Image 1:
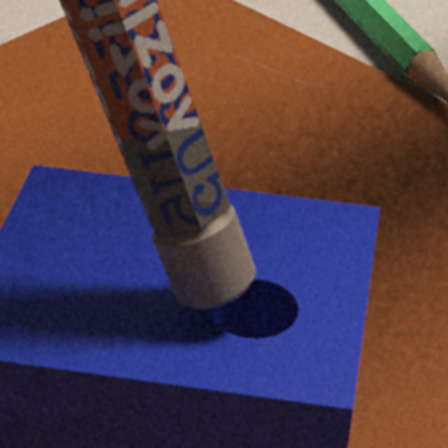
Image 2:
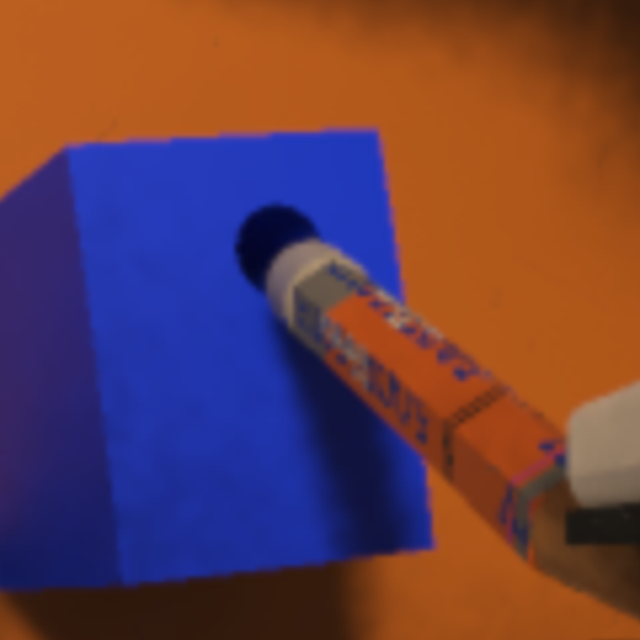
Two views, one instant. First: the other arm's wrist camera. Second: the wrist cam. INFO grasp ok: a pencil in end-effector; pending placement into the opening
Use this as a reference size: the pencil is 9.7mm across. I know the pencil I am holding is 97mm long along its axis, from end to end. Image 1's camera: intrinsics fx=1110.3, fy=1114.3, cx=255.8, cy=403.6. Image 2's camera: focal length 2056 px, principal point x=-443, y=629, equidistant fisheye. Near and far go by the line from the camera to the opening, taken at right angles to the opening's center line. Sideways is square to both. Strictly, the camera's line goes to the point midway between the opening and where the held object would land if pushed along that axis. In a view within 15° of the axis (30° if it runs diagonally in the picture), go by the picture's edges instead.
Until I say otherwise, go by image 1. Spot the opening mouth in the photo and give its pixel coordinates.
x=254, y=308
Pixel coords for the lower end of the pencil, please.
x=218, y=290
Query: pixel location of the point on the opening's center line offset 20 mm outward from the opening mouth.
x=260, y=164
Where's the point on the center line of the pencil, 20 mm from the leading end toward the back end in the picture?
x=156, y=129
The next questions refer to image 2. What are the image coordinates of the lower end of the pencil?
x=308, y=284
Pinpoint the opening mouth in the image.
x=280, y=251
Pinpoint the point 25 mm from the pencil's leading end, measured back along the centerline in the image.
x=378, y=344
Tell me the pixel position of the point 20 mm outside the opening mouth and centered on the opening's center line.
x=355, y=218
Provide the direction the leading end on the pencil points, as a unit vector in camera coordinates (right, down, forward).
[0.08, -0.38, 0.92]
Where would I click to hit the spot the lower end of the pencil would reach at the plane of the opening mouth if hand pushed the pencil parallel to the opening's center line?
x=296, y=288
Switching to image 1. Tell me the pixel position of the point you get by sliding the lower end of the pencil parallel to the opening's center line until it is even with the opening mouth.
x=218, y=310
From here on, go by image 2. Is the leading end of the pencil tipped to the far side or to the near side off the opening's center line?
far side
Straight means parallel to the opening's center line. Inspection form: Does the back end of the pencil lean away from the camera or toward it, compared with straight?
The back end leans 15° toward the camera.
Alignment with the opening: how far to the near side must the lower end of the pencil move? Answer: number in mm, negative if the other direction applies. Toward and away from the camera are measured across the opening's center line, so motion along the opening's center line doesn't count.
0
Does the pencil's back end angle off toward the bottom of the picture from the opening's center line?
yes
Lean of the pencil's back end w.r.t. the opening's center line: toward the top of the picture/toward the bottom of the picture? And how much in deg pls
down, 18°
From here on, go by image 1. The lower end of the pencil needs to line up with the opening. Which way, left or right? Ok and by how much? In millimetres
right, 4 mm
